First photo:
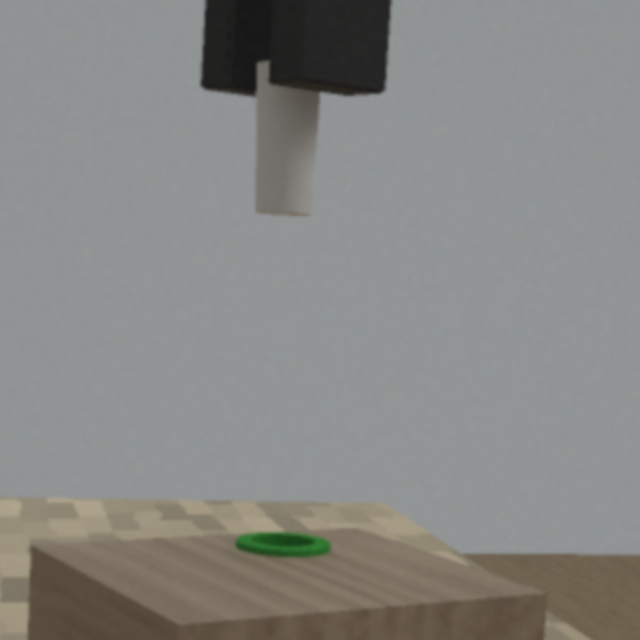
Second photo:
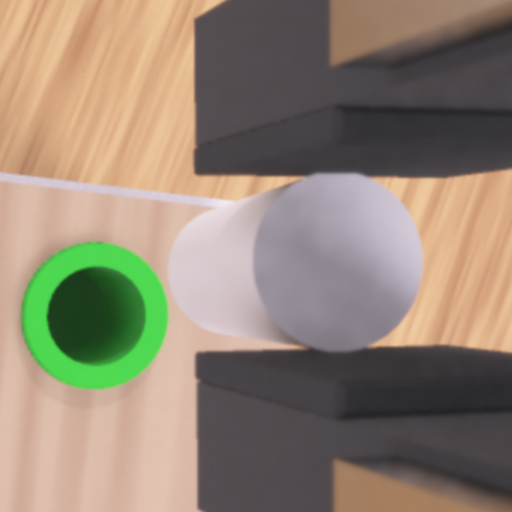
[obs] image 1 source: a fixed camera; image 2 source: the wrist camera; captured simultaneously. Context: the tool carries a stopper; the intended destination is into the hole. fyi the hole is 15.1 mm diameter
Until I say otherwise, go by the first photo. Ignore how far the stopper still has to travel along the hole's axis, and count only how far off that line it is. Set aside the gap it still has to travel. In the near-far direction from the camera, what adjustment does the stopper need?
Move it nearer the camera.
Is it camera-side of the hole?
No.
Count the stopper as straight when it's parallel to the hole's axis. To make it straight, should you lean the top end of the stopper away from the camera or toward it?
toward
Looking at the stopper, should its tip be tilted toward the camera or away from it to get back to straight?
away
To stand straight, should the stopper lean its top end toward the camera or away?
toward
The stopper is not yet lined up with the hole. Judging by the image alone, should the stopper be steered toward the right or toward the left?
Toward the right
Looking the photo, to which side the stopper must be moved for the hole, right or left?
Right
